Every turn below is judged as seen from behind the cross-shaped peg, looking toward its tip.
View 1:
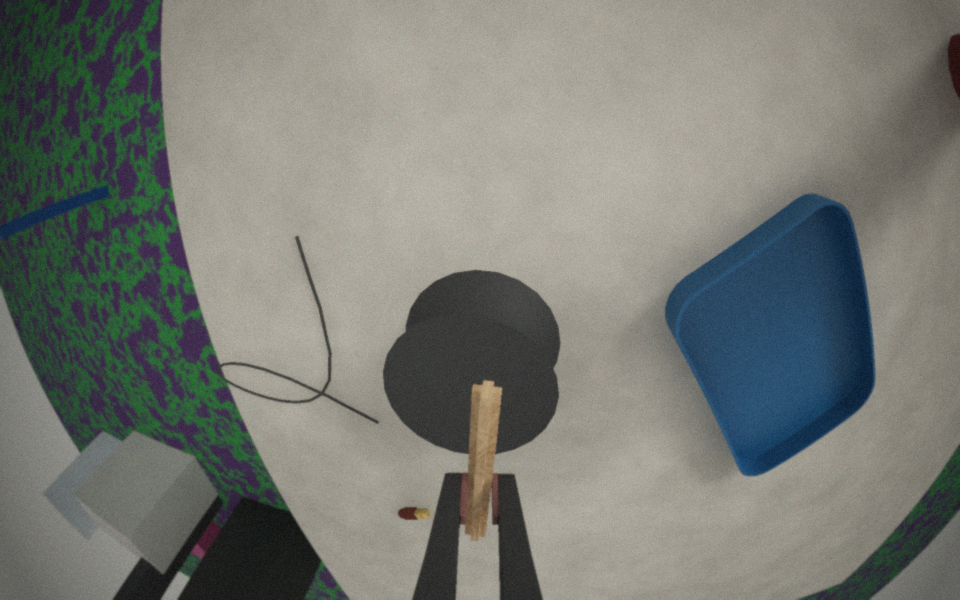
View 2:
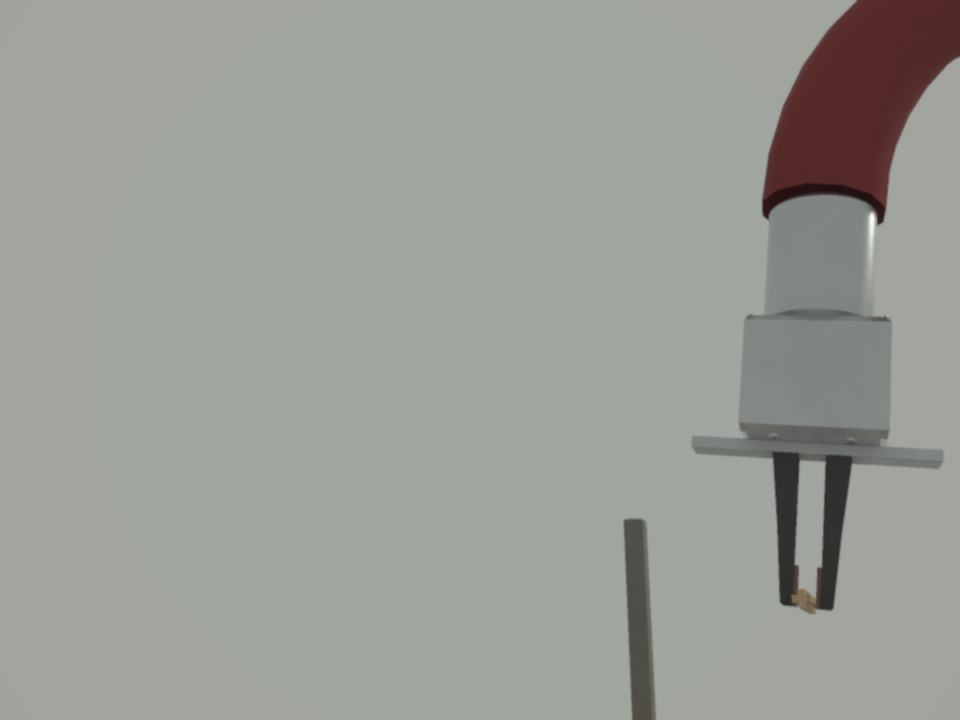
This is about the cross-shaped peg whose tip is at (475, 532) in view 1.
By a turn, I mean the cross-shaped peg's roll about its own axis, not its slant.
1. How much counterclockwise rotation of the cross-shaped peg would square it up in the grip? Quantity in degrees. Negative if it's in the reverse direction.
7
